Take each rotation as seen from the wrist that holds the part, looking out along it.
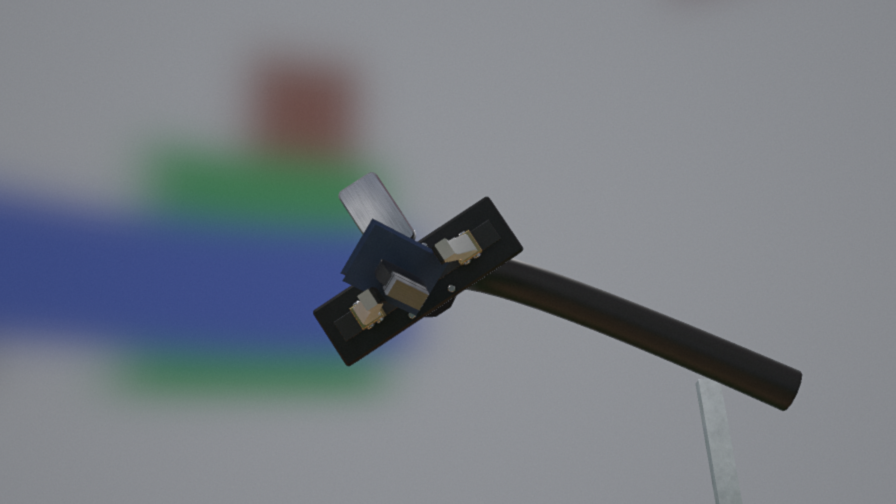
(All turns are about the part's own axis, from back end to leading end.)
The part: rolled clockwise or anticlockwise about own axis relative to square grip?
clockwise

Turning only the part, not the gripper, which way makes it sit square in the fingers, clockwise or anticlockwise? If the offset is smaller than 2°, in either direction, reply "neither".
anticlockwise
